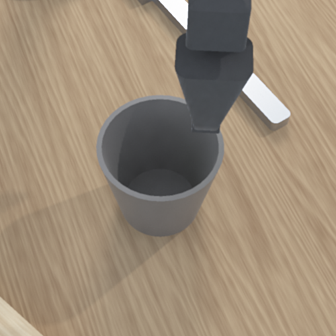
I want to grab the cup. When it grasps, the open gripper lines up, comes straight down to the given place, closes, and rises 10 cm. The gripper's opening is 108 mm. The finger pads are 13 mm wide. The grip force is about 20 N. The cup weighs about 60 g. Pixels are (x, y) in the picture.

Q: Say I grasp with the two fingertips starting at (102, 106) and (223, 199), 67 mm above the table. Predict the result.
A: It's held firmly, and lifts cleanly.
